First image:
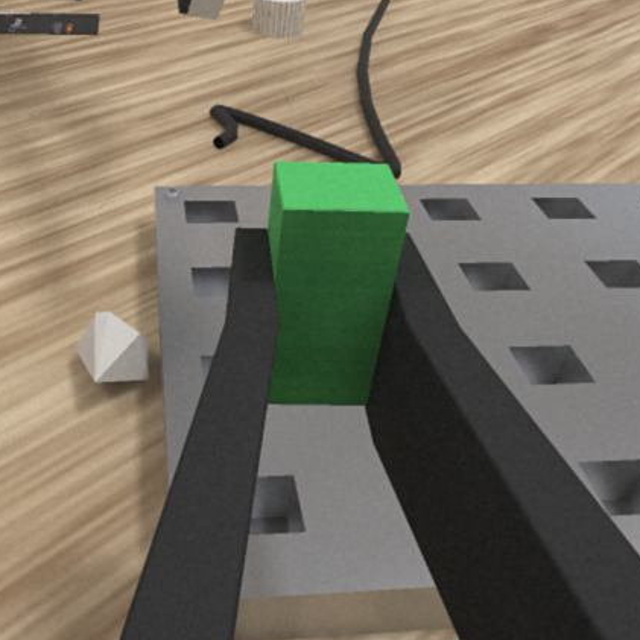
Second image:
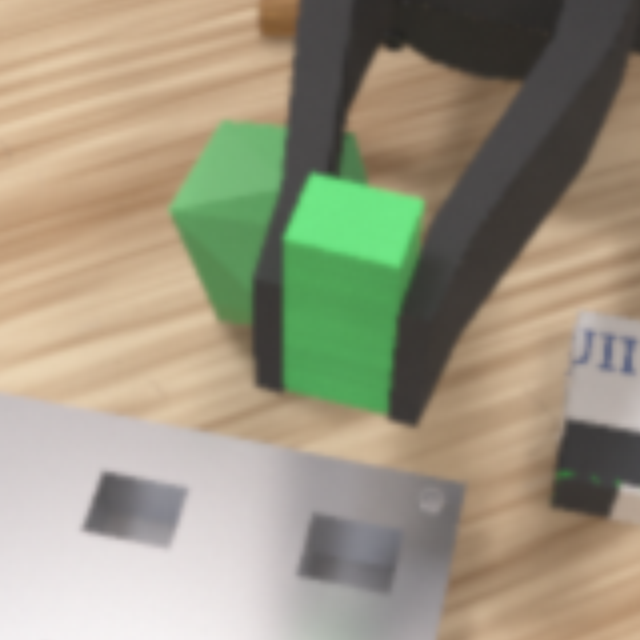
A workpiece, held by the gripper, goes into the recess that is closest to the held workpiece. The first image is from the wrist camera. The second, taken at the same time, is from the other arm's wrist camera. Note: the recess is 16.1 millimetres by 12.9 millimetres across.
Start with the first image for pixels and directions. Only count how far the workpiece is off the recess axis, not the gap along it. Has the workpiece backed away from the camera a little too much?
No
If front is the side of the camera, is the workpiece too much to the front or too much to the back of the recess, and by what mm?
Too much to the front, 5.7 mm.
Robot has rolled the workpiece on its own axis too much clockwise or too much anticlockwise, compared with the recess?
clockwise
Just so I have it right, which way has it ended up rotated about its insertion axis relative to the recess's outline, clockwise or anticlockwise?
Clockwise
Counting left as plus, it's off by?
-5.1 mm
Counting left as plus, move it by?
5.1 mm
